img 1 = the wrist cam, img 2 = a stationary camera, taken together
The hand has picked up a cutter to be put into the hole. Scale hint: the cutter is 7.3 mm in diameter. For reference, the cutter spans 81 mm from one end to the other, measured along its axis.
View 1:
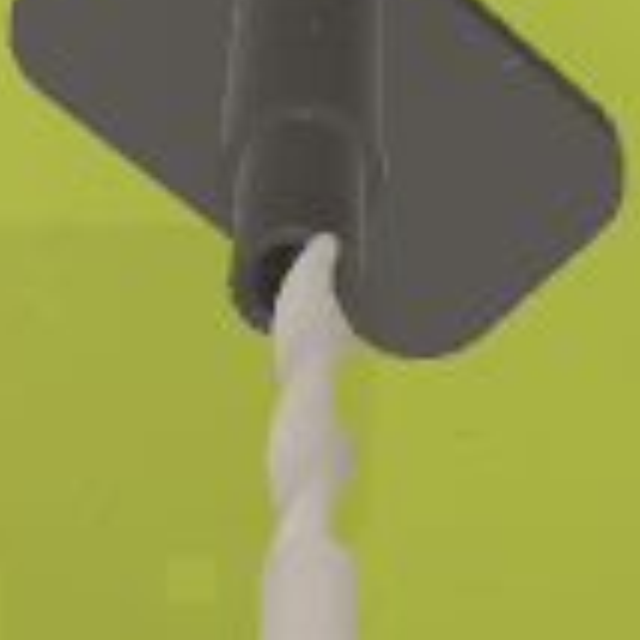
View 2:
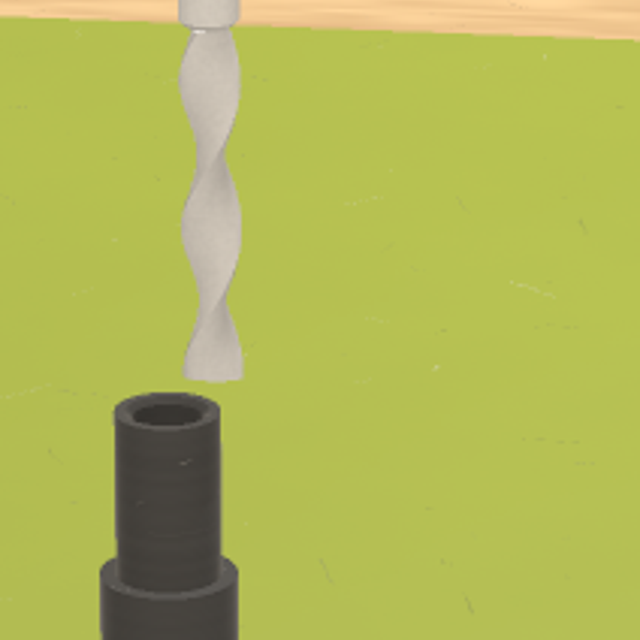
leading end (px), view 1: [314, 264]
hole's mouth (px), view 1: [296, 285]
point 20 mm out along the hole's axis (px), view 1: [290, 405]
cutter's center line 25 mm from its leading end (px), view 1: [311, 421]
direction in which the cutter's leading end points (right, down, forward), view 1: [-0.05, -0.61, 0.79]
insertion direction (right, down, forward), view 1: [-0.04, -0.60, 0.80]
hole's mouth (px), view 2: [167, 410]
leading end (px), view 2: [213, 376]
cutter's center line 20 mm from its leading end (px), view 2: [211, 219]
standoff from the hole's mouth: 4.5 mm
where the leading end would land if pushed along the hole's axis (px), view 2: [213, 411]
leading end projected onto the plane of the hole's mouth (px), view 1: [315, 238]
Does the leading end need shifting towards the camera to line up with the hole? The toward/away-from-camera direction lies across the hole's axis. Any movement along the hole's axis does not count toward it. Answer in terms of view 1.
no
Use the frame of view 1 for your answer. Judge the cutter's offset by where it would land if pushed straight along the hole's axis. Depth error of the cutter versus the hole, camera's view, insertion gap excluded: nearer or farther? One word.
nearer
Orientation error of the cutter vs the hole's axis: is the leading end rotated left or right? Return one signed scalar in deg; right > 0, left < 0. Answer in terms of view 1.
-0.5
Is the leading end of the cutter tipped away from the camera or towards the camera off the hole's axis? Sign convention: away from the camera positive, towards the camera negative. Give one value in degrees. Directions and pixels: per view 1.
-0.4
